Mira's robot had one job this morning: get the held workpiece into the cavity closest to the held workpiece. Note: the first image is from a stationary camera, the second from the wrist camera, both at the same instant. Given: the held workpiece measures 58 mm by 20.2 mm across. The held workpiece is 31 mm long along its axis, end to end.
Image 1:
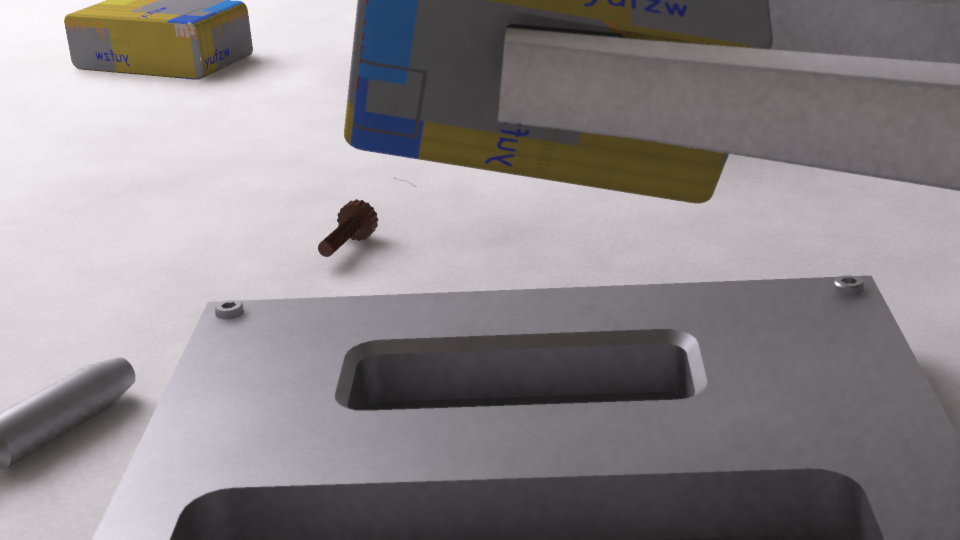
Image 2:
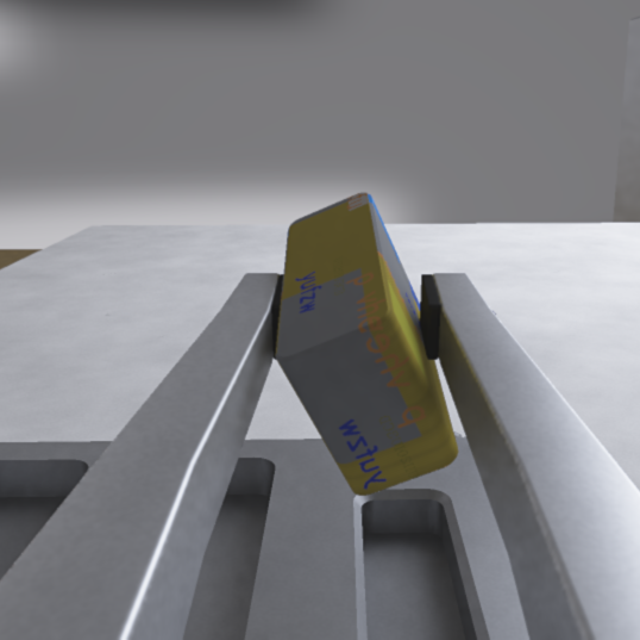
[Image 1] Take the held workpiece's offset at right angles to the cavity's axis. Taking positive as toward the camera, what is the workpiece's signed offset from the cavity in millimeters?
+5 mm
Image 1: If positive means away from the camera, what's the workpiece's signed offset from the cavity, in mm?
-5 mm
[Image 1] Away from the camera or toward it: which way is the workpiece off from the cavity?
toward
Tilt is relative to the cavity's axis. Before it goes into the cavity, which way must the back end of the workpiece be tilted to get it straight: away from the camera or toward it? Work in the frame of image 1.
The back end must be tilted 24° away from the camera.
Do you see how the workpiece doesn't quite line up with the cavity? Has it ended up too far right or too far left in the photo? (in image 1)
It's ended up too far right.
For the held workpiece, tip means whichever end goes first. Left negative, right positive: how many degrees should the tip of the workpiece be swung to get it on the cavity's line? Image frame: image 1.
12°
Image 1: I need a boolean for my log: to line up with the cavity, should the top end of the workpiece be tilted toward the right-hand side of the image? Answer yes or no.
no
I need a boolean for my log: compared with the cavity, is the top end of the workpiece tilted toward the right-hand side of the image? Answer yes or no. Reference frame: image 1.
yes
